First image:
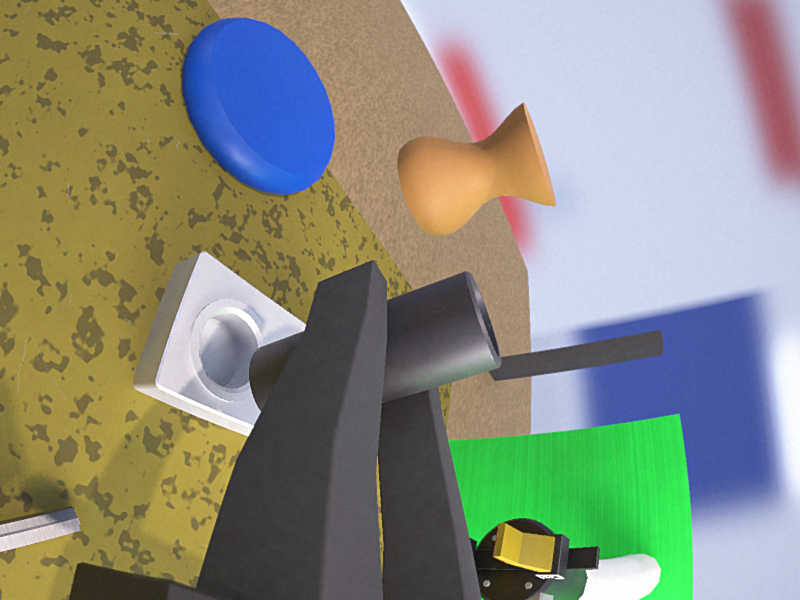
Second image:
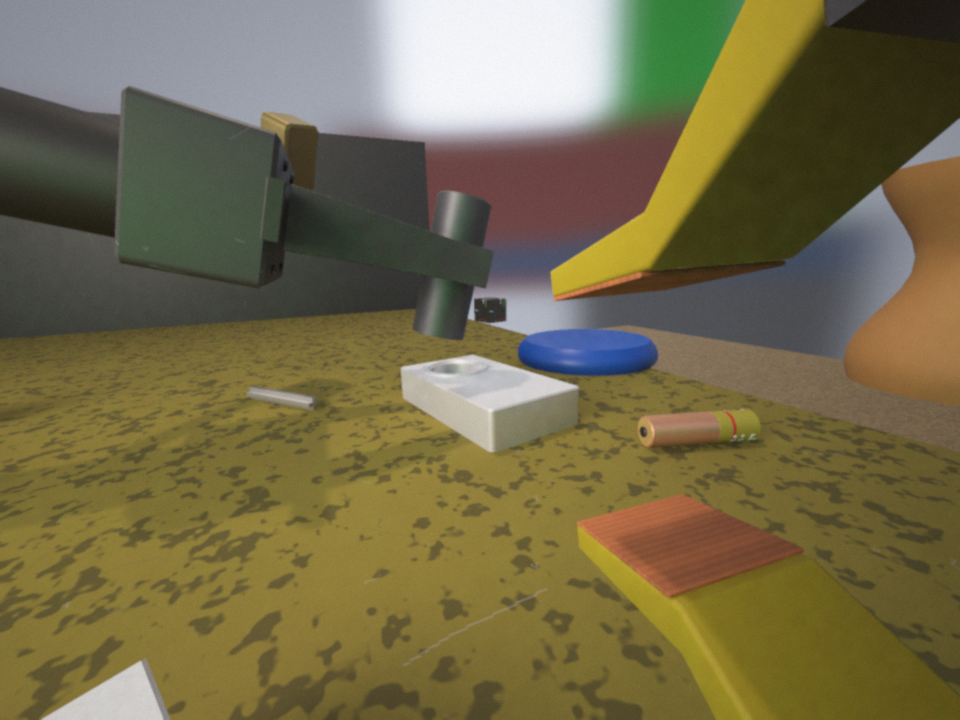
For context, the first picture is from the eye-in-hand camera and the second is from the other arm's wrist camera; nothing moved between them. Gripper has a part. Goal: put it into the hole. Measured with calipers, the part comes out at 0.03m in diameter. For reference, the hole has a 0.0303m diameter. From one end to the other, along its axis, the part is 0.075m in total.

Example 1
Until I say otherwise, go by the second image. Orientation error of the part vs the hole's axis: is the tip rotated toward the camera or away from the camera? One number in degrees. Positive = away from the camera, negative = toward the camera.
-2
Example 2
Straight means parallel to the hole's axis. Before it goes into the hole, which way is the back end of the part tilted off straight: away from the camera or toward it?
The back end is tilted 2° away from the camera.
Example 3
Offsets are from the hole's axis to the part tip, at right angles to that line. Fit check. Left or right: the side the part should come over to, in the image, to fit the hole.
Right
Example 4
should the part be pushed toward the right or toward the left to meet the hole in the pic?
toward the right
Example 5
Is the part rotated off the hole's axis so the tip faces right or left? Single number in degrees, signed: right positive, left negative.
-14
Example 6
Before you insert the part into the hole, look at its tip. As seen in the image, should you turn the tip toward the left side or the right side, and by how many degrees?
The right side, 14 degrees
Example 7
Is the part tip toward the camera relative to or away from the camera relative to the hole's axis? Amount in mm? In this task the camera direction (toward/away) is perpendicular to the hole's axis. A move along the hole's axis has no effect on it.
12.3 mm toward
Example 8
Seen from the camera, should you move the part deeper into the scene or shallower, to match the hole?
Deeper
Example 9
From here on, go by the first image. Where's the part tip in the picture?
(277, 386)
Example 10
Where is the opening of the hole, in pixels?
(233, 349)
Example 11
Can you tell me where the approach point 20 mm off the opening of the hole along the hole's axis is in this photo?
(267, 344)
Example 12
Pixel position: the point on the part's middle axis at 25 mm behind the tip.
(337, 367)
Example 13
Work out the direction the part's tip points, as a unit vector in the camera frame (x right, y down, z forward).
[-0.91, 0.33, 0.26]
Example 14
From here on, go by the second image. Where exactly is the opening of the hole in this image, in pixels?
(455, 366)
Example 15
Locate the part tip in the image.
(438, 333)
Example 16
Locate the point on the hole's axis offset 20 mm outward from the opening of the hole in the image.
(453, 334)
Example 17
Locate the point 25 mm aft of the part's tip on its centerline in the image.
(446, 291)
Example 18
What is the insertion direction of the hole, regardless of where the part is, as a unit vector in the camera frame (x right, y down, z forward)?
[0.03, 0.97, 0.24]
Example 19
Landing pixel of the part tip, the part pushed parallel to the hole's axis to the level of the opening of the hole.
(440, 372)
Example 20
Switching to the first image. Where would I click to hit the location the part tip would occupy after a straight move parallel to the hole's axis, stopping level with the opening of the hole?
(237, 389)
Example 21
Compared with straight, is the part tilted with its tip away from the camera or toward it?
It's tilted with its tip toward the camera.
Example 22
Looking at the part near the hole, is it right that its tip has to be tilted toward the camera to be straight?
No
